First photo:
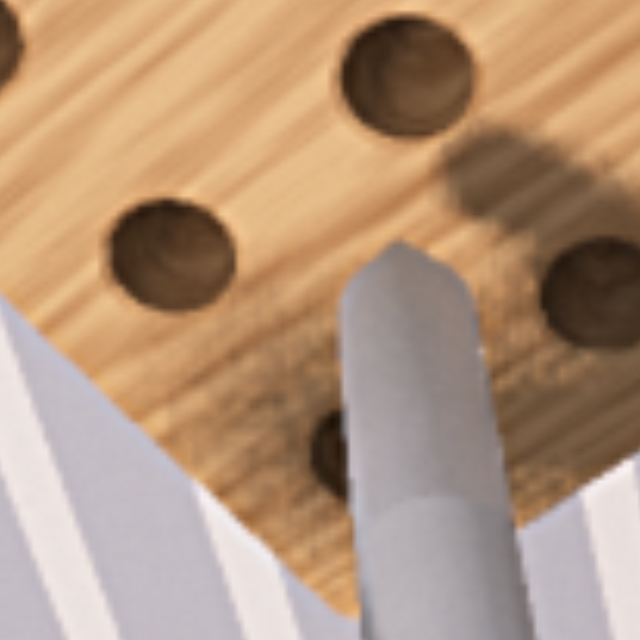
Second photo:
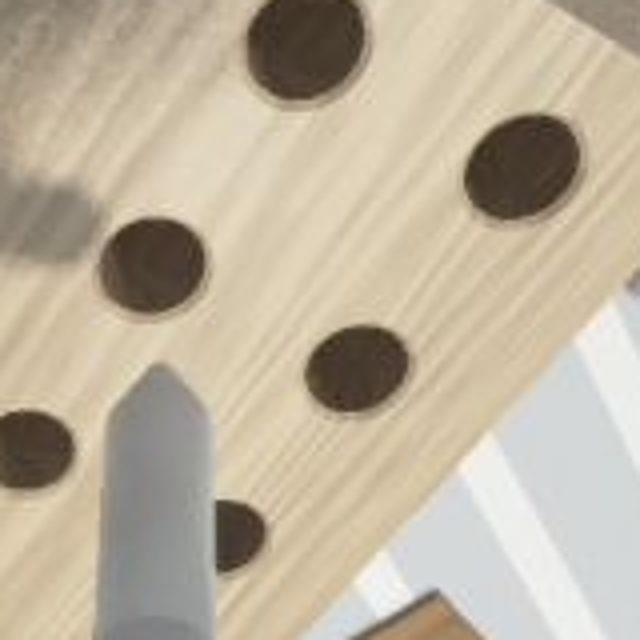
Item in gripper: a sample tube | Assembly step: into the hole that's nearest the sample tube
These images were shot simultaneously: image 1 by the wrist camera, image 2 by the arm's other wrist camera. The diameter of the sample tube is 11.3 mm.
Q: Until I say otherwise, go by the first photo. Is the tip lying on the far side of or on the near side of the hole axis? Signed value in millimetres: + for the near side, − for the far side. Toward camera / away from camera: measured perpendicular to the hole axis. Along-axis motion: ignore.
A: -4
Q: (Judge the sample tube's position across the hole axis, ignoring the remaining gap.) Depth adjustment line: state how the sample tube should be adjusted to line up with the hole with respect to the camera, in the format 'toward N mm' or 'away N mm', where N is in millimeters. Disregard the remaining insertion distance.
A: toward 4 mm
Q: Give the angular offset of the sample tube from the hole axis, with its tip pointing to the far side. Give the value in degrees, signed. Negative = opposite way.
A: 1
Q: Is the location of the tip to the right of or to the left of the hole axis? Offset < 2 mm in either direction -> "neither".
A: neither
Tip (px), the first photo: (398, 254)
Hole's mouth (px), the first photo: (407, 82)
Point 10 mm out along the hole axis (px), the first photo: (404, 127)
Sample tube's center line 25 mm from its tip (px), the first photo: (418, 411)
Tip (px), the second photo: (160, 372)
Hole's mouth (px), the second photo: (152, 270)
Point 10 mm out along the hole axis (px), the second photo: (159, 315)
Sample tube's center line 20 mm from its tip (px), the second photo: (157, 490)
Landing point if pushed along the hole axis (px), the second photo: (142, 244)
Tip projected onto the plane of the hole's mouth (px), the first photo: (408, 119)
